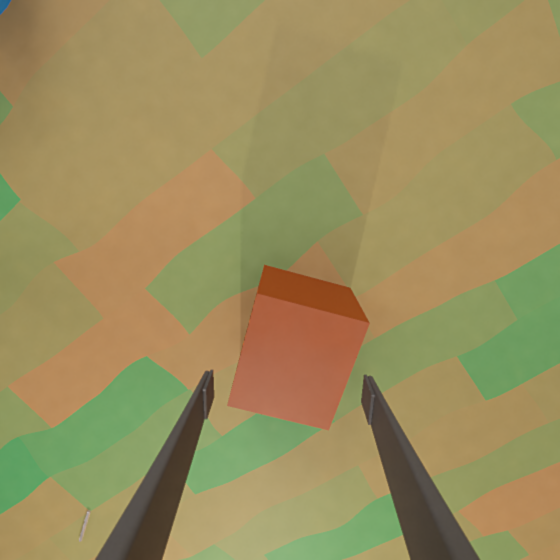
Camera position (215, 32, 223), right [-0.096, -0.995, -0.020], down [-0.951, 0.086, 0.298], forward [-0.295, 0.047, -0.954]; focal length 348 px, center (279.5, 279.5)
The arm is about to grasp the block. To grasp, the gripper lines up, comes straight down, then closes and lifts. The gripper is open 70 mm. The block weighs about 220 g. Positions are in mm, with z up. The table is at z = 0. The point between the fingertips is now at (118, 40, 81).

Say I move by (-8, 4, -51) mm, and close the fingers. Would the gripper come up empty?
Yes.
